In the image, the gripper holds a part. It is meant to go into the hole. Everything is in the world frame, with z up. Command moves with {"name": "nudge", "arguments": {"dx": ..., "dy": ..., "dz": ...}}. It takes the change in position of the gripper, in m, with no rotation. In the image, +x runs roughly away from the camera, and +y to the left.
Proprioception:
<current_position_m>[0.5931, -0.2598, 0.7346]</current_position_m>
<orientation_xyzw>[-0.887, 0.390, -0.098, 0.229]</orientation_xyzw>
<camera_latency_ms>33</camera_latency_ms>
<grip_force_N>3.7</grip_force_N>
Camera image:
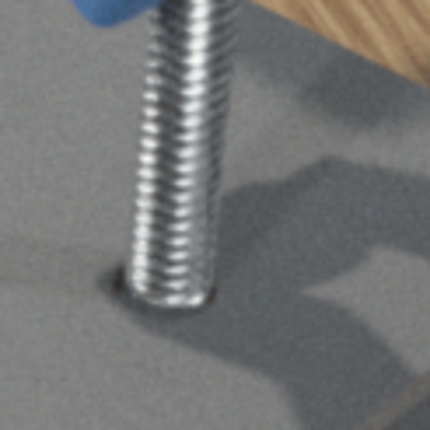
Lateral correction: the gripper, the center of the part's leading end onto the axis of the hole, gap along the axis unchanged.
{"name": "nudge", "arguments": {"dx": -0.0002, "dy": 0.0003, "dz": 0.0000}}

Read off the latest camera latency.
33 ms
